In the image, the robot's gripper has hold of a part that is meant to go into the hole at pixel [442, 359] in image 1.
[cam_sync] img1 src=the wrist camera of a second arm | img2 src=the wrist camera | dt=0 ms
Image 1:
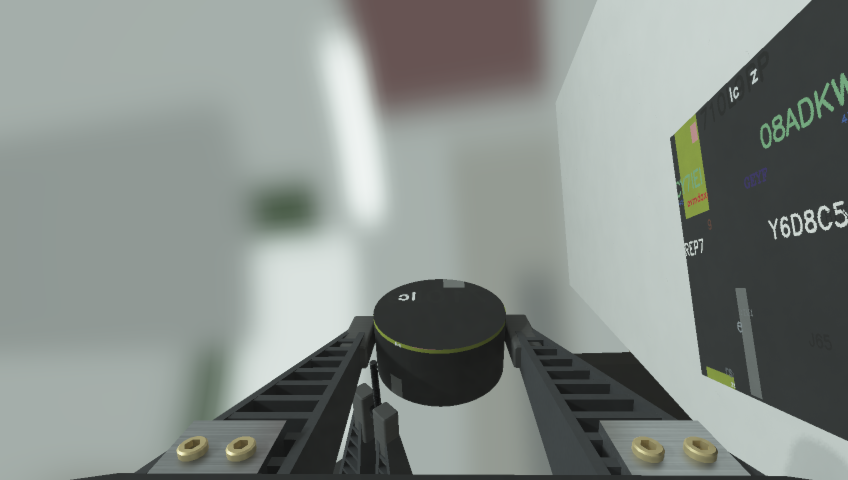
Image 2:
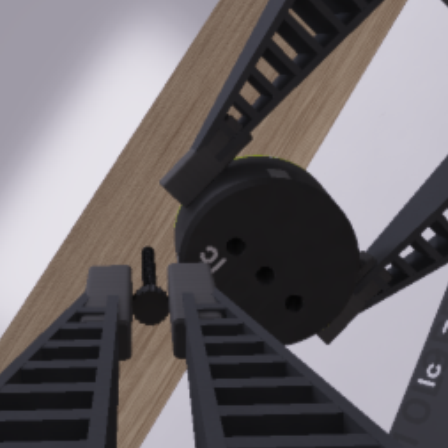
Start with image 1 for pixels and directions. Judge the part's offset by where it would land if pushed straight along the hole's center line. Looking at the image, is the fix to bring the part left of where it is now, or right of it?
The fix is to bring it right.
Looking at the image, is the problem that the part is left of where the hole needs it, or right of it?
It's left of it.
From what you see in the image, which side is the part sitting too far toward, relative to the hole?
The left
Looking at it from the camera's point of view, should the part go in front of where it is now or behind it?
front
